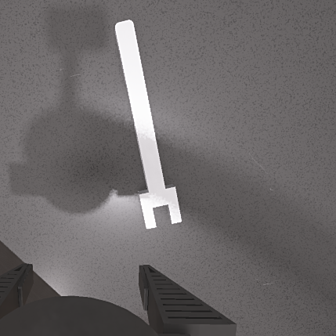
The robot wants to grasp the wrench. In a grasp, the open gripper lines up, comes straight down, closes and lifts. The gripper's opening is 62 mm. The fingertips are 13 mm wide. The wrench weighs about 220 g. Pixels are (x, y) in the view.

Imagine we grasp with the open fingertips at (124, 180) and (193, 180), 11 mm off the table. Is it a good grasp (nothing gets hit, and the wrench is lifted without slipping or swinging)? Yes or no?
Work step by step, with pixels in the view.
Way in: clear.
Between the pads: nothing. They close 2 mm short of it.
Answer: No
